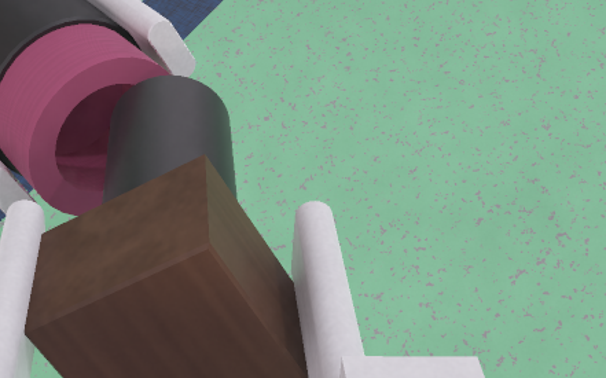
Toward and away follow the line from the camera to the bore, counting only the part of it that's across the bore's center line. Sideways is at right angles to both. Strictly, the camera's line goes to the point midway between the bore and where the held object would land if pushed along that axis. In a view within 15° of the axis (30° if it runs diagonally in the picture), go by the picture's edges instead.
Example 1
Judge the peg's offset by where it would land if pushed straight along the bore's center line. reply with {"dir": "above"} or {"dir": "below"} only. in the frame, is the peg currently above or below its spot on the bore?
{"dir": "above"}
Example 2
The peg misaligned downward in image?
No
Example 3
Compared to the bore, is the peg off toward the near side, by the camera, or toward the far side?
Toward the far side, 3 mm.
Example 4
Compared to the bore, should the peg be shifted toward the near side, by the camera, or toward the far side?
Toward the near side, 3 mm.
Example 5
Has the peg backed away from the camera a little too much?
Yes
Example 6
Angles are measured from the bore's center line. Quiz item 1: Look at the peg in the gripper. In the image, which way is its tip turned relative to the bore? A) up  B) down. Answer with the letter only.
A
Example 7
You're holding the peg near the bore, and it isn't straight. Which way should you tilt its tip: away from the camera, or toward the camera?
toward
